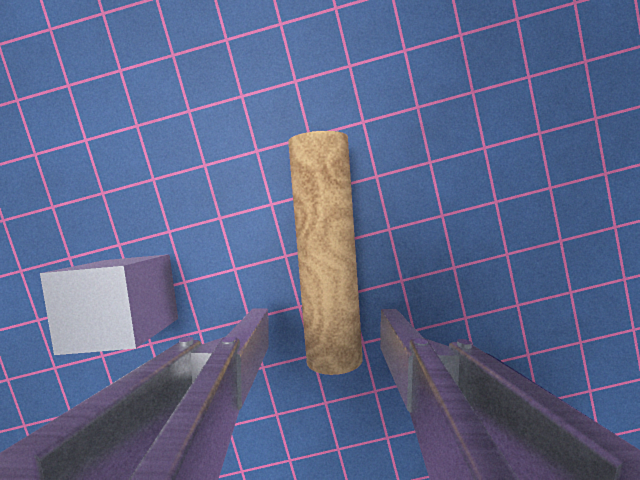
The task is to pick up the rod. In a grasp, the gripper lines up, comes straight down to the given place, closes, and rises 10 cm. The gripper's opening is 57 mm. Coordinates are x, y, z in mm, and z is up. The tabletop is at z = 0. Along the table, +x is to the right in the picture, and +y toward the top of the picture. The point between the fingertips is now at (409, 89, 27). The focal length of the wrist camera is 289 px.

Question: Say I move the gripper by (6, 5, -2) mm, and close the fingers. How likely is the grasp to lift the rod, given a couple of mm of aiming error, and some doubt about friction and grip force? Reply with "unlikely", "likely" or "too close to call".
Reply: unlikely

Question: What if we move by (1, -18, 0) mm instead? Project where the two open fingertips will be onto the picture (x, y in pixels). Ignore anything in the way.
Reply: (270, 362) and (381, 363)

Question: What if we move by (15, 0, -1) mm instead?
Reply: (297, 327) and (409, 328)

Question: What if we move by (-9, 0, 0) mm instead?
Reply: (250, 328) and (362, 328)

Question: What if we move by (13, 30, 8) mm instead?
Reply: (291, 273) and (412, 273)
